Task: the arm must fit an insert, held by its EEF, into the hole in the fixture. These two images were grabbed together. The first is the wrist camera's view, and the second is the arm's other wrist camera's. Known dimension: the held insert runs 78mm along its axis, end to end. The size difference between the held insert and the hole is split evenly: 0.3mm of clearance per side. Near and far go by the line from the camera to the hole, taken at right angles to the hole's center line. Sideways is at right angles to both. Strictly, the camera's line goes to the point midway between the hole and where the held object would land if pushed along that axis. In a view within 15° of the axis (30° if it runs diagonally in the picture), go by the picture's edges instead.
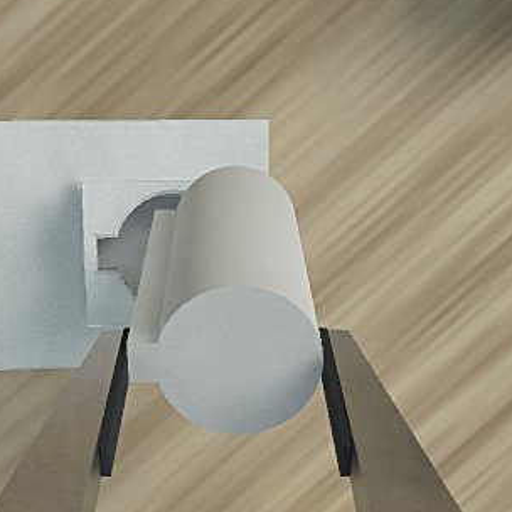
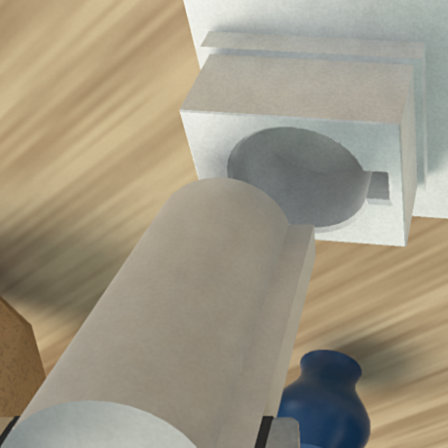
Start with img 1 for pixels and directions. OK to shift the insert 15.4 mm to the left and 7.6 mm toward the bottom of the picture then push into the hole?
Not yet. Tilt the insert's tail end 6° to the right and 20° toward the top of the picture, pivoting on its tip. Then make that move, and push it straight in.
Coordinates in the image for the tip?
(235, 224)
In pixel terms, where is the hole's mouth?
(174, 252)
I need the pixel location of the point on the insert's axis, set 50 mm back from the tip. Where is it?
(237, 303)
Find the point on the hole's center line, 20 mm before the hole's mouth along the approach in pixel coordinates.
(179, 254)
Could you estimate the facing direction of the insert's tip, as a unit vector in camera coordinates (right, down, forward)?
[0.00, -0.47, 0.88]
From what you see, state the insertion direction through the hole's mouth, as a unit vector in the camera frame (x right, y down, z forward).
[-0.12, -0.14, 0.98]
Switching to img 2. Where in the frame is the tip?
(224, 240)
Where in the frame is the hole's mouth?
(298, 182)
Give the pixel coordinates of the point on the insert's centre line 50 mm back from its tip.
(161, 372)
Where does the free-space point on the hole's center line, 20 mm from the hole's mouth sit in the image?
(277, 245)
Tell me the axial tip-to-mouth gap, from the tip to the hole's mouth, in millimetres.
13.3 mm
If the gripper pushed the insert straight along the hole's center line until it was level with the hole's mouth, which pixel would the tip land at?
(240, 200)
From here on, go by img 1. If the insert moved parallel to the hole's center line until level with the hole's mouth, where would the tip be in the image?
(229, 225)
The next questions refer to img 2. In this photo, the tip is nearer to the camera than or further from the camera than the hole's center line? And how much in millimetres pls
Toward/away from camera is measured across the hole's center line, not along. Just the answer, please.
Further, 12.7 mm
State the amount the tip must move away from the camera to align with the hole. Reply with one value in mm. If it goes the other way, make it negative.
-12.7
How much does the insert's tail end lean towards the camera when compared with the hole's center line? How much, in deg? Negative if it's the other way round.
21
